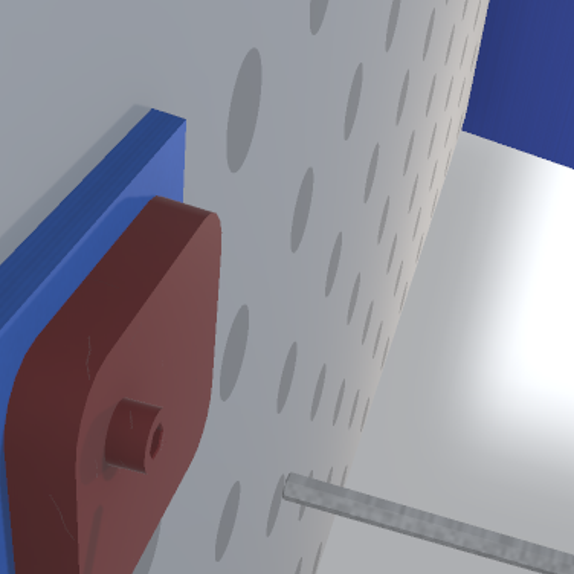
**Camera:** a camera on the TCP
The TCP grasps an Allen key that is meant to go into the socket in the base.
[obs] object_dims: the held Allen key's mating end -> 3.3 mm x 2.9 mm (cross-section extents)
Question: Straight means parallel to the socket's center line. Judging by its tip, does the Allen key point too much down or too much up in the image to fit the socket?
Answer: up
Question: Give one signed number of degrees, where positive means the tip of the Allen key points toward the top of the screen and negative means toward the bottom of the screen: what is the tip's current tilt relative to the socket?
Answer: 2
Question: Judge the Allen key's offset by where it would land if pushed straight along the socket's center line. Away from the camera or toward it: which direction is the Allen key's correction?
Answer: Away from the camera.
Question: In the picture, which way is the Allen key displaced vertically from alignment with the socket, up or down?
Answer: Down
